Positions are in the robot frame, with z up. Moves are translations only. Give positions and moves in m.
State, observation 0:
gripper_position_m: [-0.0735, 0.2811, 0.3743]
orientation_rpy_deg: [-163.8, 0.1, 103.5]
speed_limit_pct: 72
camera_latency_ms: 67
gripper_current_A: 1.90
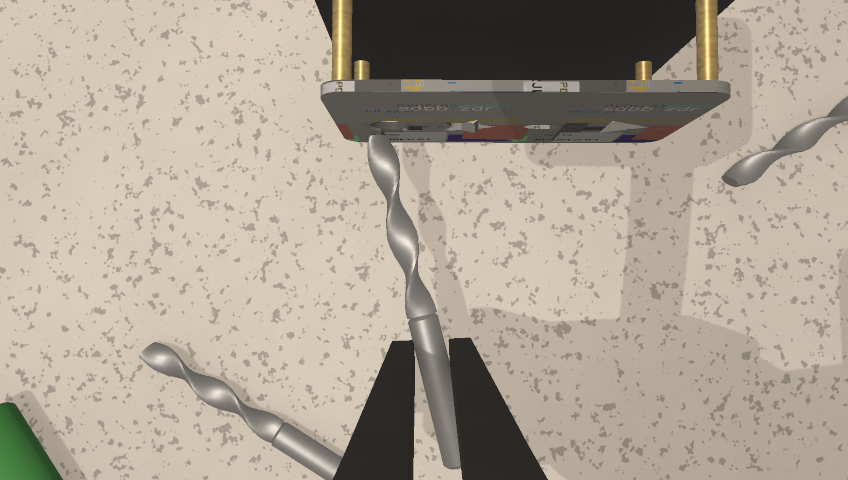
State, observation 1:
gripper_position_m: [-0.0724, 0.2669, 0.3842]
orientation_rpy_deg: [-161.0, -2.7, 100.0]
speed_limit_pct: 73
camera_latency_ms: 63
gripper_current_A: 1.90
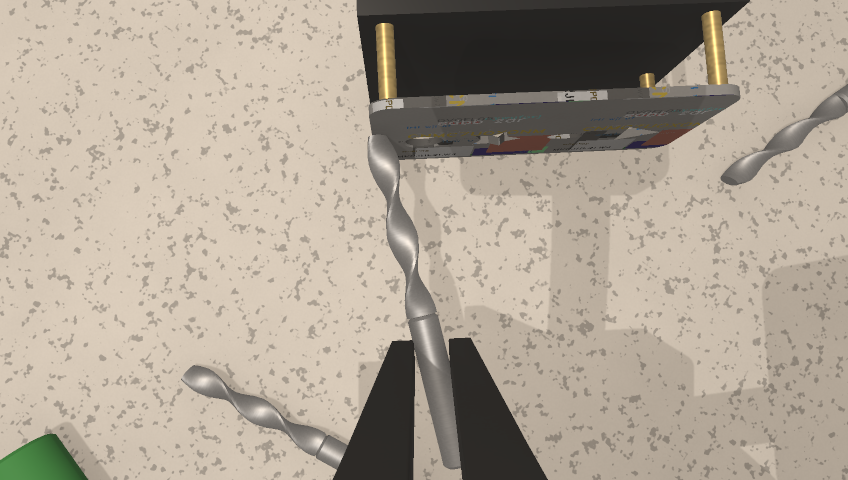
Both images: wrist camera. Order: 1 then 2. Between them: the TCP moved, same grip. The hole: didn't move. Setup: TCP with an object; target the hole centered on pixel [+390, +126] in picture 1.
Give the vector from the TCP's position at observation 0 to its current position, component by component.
[0.0011, -0.0142, 0.0099]
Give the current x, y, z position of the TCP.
[-0.0724, 0.2669, 0.3842]
